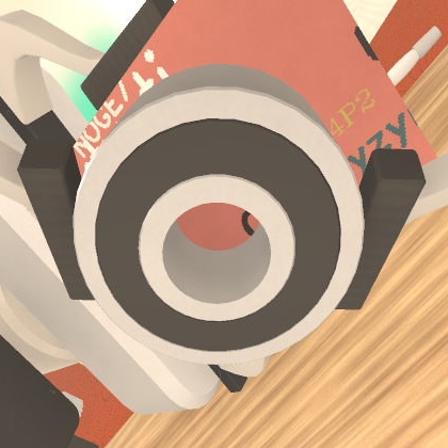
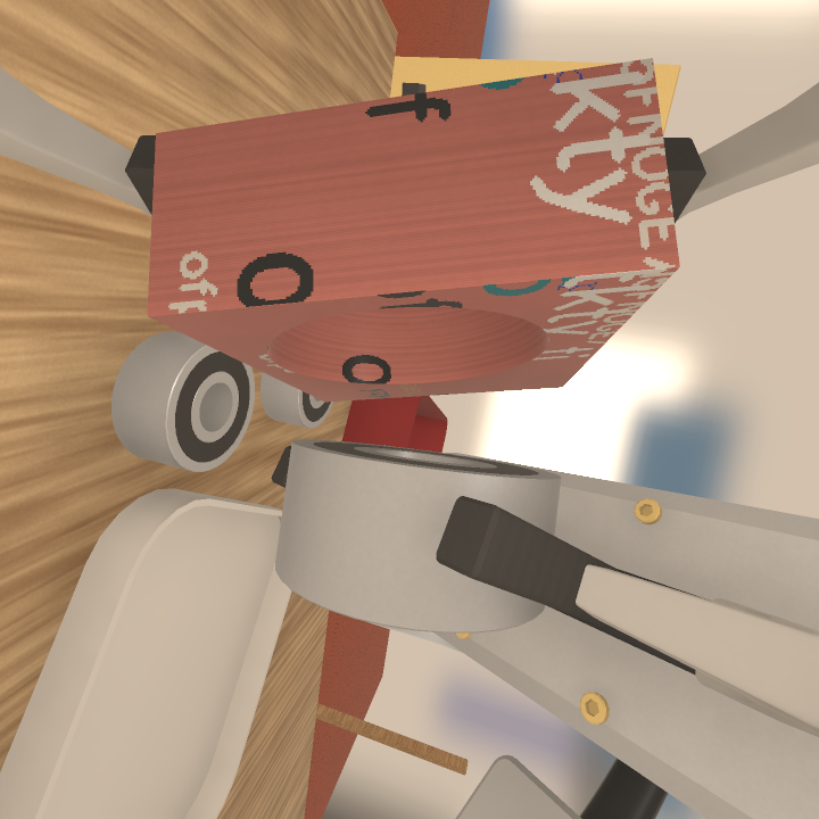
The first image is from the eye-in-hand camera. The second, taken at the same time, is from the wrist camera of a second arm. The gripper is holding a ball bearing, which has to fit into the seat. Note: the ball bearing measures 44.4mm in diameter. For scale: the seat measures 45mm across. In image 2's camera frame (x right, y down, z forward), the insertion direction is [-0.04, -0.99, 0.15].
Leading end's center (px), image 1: [218, 208]
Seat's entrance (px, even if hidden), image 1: [221, 206]
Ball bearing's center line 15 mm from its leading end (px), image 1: [216, 243]
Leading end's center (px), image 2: [425, 456]
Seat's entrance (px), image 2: [408, 356]
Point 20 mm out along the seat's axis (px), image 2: [413, 478]
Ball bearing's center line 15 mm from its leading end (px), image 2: [413, 544]
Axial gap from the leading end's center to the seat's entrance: 16.4 mm
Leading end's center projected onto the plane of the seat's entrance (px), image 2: [421, 363]
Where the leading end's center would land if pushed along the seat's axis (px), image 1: [233, 185]
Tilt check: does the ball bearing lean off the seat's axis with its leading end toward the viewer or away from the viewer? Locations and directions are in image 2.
Toward
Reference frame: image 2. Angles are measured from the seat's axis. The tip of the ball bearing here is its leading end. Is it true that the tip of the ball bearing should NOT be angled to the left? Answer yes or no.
no
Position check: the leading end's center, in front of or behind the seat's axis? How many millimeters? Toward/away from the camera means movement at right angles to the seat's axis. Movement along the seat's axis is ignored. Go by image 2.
Behind, 4.7 mm
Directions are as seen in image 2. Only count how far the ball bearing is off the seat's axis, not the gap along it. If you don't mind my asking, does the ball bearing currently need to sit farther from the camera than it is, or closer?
closer
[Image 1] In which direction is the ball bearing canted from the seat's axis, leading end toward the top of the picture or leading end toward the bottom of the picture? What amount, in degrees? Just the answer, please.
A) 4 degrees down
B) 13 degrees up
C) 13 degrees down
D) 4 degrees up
D
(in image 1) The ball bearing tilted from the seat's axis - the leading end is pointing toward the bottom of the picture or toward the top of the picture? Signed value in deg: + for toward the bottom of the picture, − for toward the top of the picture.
-4
